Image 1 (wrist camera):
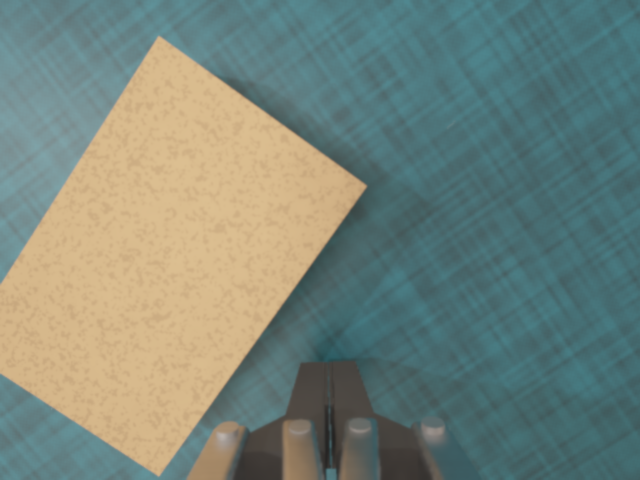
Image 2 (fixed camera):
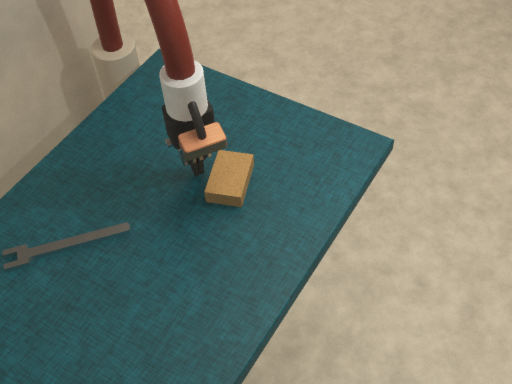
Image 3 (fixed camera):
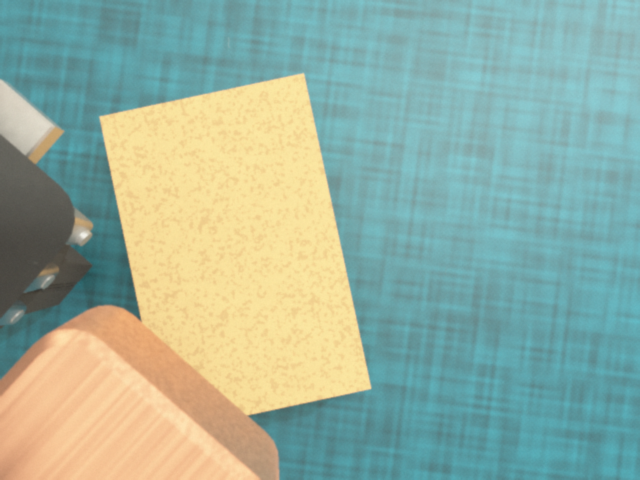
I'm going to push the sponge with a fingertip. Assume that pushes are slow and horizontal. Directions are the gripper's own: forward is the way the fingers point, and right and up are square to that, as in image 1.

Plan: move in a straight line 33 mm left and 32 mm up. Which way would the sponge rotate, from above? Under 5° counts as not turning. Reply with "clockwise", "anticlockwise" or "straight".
straight
